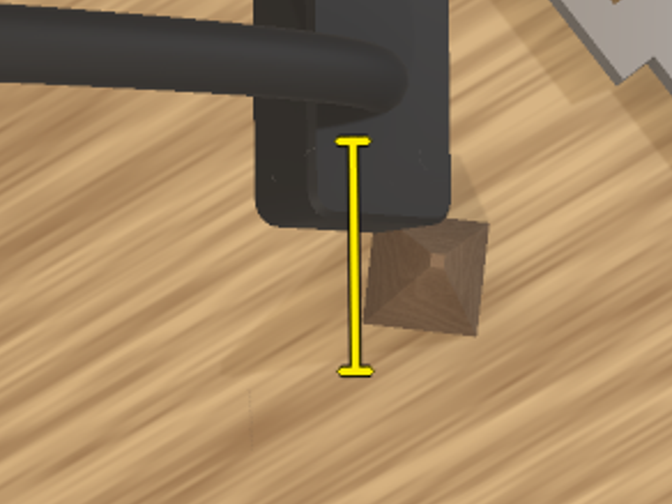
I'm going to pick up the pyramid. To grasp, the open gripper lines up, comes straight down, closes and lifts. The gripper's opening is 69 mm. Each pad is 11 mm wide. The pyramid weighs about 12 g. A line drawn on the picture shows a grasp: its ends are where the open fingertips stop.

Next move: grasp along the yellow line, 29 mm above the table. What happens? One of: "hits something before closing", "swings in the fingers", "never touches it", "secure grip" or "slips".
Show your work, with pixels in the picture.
Open fingertips: (352, 141) and (355, 371)
Way in: clear.
Between the pads: nothing. They close 11 mm to the side of it.
Answer: never touches it
